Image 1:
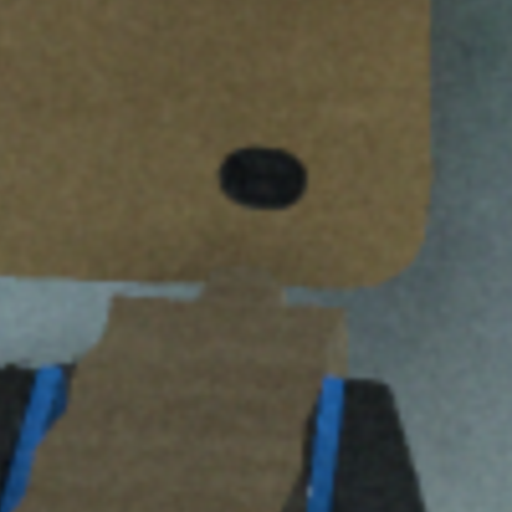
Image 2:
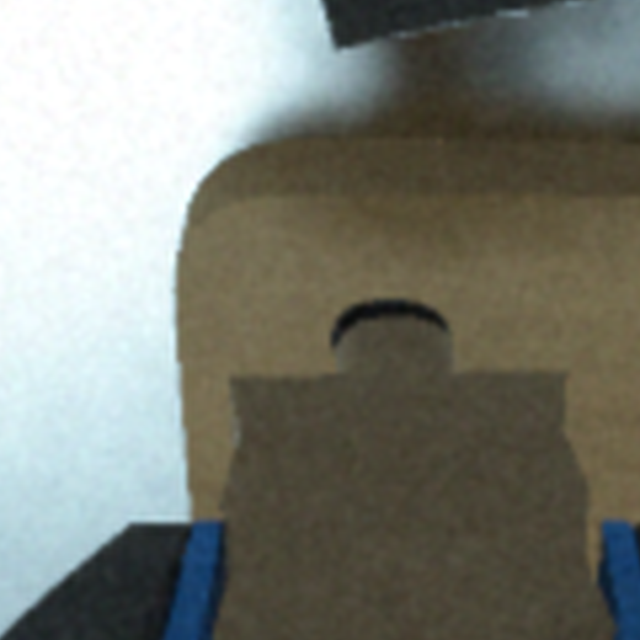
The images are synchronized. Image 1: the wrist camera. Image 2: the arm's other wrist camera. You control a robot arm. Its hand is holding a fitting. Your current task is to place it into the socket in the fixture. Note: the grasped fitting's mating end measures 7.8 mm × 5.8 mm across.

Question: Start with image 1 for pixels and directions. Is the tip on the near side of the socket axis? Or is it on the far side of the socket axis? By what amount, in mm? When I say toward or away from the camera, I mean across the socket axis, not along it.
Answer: 5.9 mm to the far side

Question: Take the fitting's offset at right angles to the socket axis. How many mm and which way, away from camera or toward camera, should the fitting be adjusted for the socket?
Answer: 5.9 mm toward the camera.

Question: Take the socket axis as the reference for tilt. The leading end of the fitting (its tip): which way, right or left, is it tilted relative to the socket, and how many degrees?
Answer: Right, 2°

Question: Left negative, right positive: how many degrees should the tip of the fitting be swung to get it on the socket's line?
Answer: -2°
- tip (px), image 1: (244, 292)
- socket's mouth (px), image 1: (262, 178)
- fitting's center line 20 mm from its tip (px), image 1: (200, 411)
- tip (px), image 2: (394, 354)
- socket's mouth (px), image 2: (390, 339)
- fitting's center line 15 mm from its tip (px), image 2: (402, 489)
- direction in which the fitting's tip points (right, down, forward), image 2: [-0.04, -0.65, 0.76]
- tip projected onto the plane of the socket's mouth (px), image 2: (396, 266)
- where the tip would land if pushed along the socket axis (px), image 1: (261, 234)
